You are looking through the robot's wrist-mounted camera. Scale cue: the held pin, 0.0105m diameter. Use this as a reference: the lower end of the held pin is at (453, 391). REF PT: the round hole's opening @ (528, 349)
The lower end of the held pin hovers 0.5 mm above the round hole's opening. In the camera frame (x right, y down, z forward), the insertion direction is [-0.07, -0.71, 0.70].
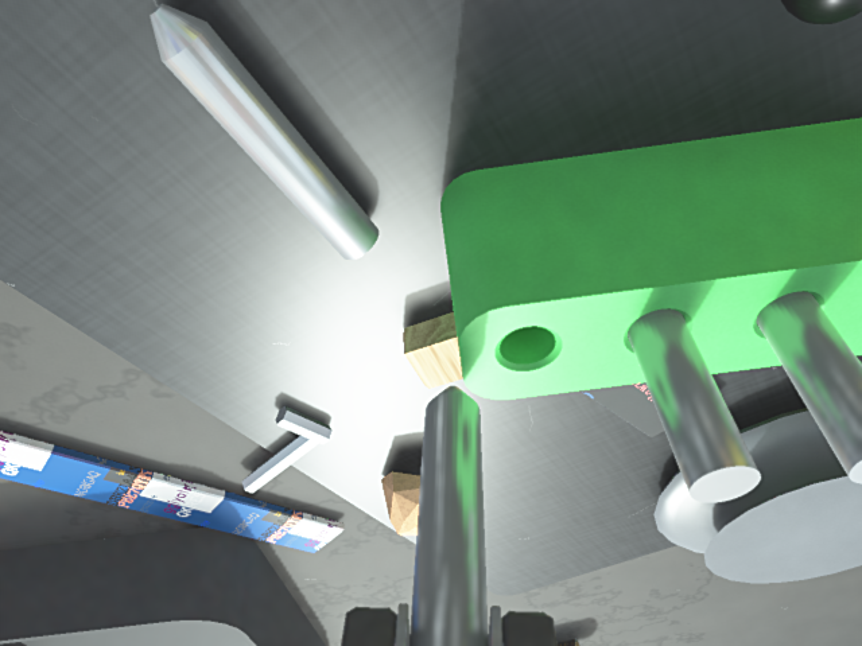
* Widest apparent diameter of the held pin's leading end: 15 px
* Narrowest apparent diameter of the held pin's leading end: 11 px
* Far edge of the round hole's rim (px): (530, 367)
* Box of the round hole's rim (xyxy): [500, 329, 556, 368]
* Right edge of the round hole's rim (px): (557, 344)
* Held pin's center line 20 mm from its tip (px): (451, 469)
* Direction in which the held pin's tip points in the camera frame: [0.03, -0.57, 0.82]
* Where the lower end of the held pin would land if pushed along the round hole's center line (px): (452, 389)

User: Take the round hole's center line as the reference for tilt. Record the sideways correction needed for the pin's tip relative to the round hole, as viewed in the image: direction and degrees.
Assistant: Left, 4°

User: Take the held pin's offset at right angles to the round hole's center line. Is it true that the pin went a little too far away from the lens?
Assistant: Yes

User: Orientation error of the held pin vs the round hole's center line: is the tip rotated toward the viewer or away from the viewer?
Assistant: Away

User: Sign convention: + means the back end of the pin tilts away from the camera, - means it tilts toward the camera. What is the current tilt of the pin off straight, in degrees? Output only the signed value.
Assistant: -11
